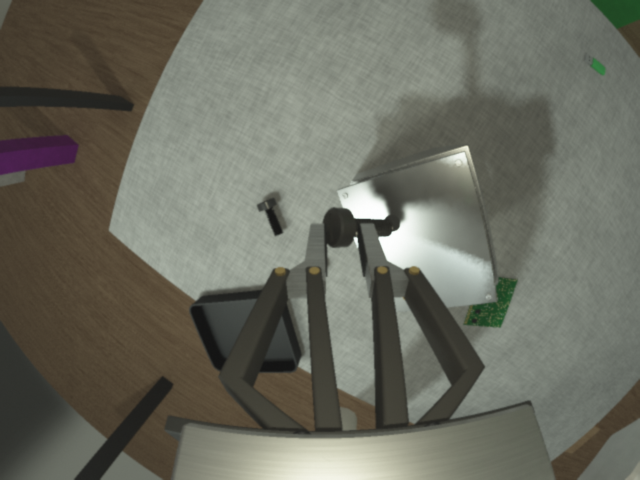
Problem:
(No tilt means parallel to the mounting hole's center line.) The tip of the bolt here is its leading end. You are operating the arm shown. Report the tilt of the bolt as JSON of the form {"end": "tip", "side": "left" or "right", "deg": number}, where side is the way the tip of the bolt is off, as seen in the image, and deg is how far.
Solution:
{"end": "tip", "side": "right", "deg": 33}
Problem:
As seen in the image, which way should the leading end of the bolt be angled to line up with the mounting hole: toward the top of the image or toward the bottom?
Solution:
top
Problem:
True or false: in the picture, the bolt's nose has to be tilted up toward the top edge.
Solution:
True
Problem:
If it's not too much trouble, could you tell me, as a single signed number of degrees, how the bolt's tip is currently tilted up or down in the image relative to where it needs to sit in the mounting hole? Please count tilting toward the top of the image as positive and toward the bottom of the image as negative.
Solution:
-11°
